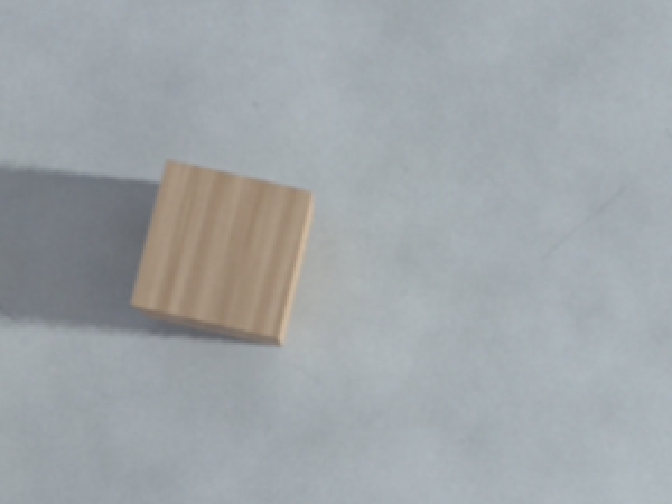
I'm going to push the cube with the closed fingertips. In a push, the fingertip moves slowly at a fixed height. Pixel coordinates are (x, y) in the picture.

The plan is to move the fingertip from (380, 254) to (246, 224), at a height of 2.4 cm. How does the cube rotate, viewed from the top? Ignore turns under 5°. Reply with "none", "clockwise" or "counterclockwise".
counterclockwise
